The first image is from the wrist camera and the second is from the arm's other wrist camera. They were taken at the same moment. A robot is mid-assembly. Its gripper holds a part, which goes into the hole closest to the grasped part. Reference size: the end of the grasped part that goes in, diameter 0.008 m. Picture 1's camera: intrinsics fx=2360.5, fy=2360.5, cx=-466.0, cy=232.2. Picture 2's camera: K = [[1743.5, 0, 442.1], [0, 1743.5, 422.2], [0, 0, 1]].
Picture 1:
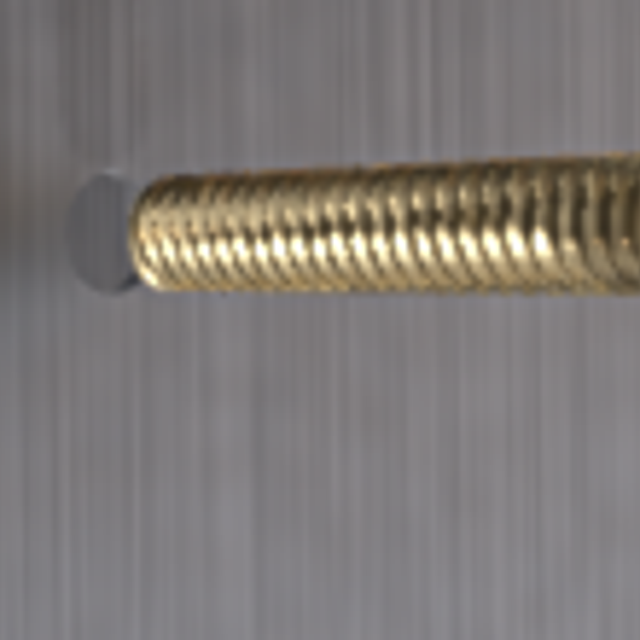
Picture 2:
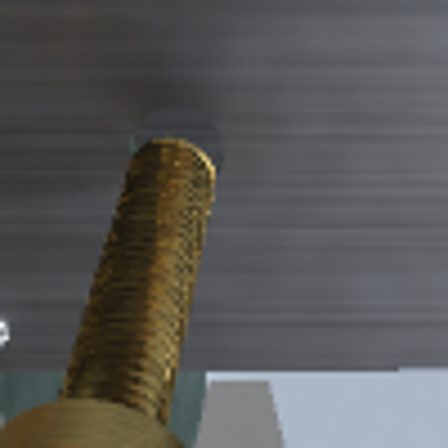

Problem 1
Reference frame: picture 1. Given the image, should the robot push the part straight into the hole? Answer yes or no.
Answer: Yes. It's lined up and straight, so push it straight in.
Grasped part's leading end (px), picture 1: (168, 233)
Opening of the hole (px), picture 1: (112, 233)
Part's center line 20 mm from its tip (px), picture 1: (409, 228)
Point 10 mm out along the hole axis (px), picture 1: (219, 232)
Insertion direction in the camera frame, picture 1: [-0.48, 0.01, 0.88]
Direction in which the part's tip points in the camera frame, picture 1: [-0.48, 0.01, 0.88]
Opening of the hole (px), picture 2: (178, 148)
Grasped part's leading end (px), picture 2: (172, 175)
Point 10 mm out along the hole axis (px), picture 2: (166, 199)
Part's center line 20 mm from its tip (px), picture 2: (143, 287)
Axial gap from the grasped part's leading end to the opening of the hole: 5.4 mm
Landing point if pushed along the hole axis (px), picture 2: (178, 149)
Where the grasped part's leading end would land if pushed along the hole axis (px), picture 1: (111, 233)
